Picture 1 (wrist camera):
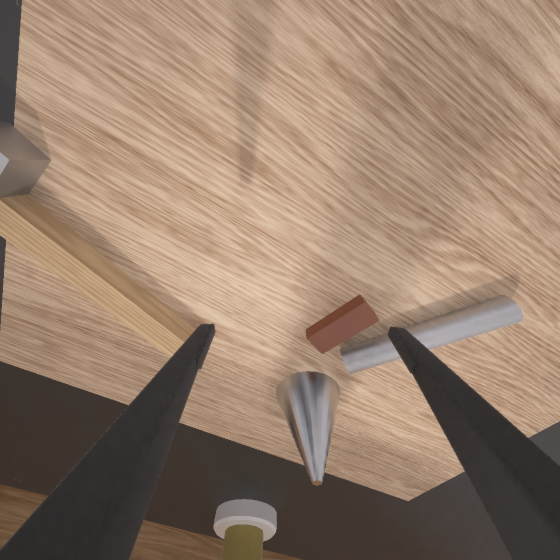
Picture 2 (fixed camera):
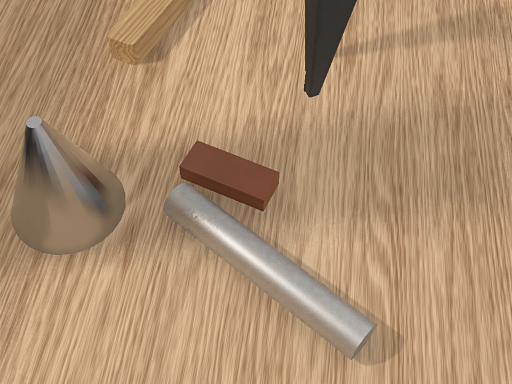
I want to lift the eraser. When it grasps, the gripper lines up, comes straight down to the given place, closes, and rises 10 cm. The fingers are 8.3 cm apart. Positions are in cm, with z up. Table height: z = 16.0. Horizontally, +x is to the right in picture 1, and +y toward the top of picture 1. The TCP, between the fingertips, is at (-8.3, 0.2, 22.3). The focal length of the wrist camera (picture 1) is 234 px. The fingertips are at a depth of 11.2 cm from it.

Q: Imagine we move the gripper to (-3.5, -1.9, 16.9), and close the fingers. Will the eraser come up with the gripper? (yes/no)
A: no
